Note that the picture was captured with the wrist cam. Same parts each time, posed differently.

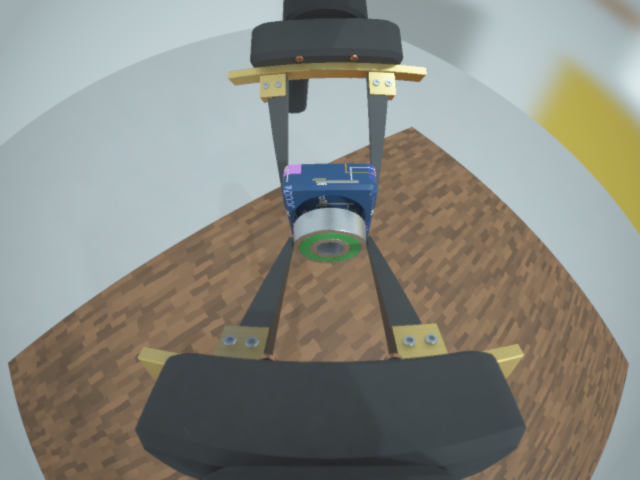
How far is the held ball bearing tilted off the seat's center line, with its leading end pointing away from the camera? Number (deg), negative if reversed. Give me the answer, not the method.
0.0
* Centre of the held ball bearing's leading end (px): (329, 228)

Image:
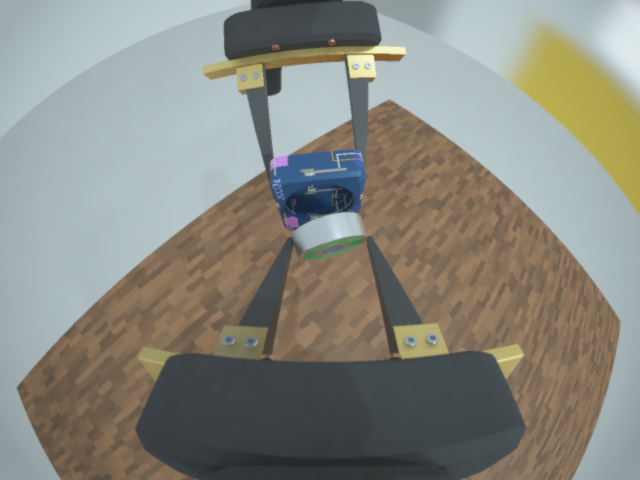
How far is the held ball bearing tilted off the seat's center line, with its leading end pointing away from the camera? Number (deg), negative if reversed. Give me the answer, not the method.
-8.9
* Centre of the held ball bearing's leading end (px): (326, 227)

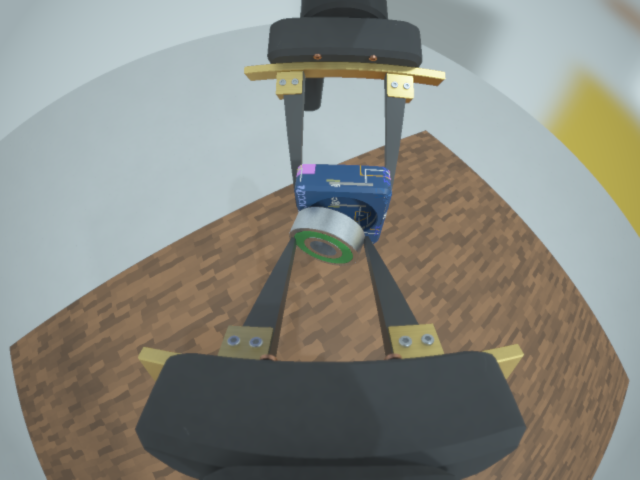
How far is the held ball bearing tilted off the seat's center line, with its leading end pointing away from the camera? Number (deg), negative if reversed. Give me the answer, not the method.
-1.3
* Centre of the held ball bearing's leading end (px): (330, 229)

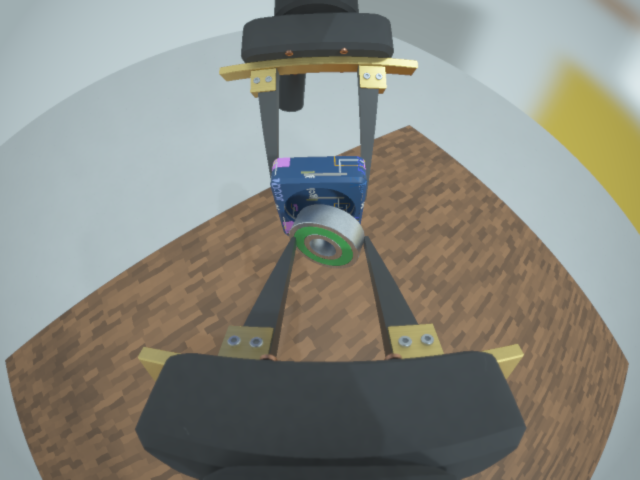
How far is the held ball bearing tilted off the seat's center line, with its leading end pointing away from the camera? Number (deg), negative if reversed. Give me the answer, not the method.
6.6
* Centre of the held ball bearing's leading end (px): (330, 230)

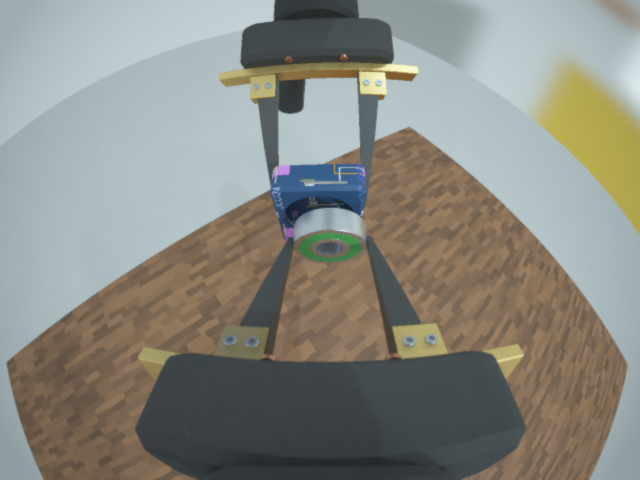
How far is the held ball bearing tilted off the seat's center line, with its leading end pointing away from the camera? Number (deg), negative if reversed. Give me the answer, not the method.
0.0
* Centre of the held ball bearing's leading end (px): (329, 228)

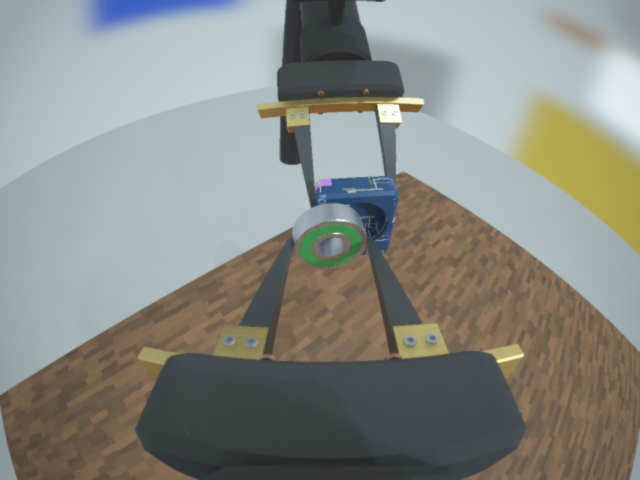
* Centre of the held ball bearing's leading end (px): (327, 230)

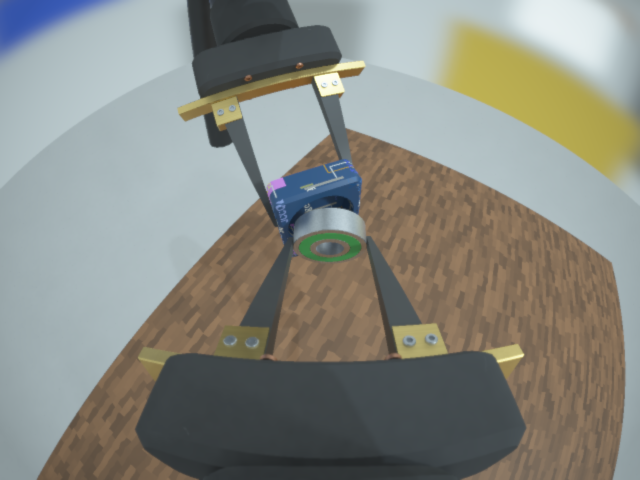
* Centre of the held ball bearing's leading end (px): (329, 228)
